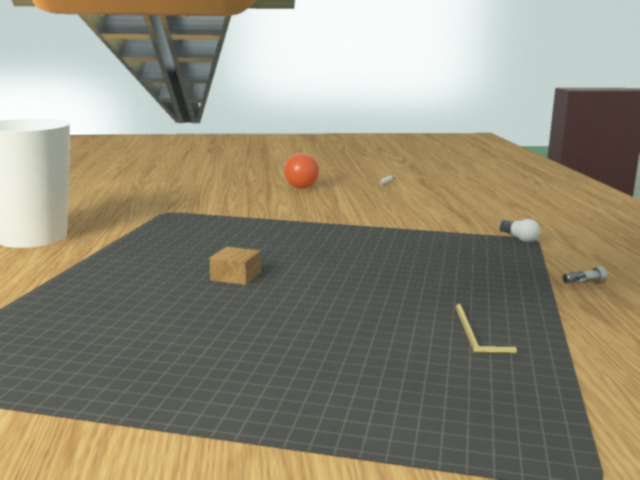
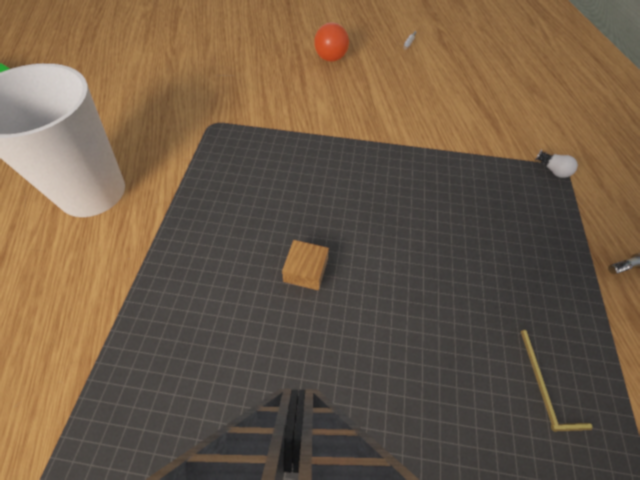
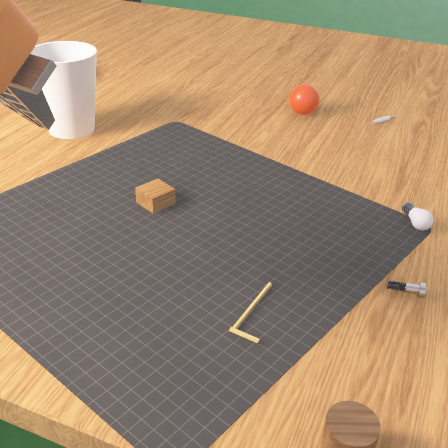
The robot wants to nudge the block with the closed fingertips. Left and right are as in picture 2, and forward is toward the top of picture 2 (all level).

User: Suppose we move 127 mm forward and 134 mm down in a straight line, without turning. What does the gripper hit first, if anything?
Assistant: The block
